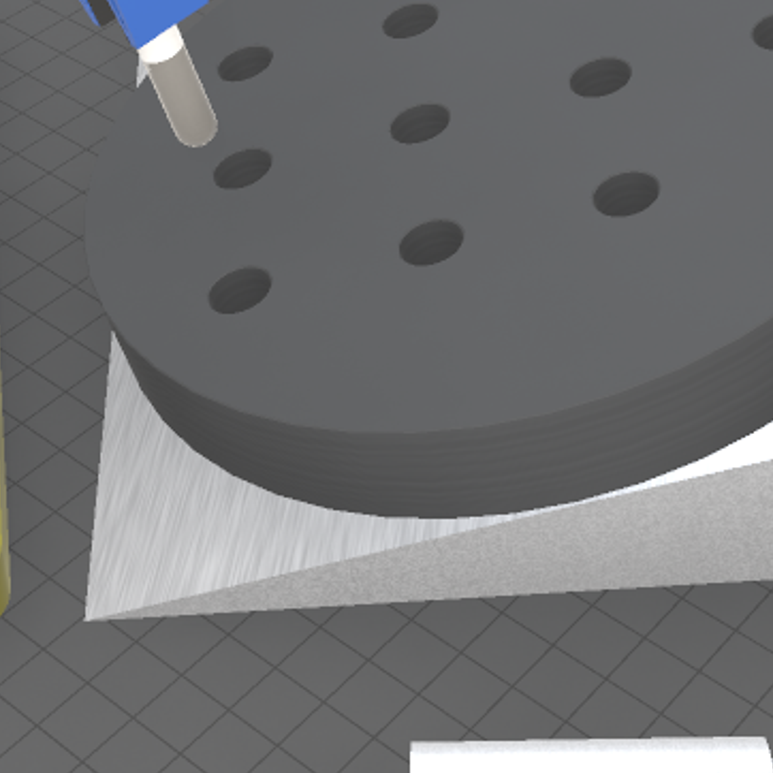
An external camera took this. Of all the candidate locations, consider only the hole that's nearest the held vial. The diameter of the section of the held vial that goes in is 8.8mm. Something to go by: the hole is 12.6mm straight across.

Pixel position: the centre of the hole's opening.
(241, 167)
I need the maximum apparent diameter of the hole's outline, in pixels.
61
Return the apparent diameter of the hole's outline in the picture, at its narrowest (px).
35
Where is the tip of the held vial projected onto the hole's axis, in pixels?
(225, 128)
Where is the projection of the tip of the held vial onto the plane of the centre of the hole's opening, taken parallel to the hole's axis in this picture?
(218, 180)
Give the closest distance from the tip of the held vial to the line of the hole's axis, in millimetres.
5
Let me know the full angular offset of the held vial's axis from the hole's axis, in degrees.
1
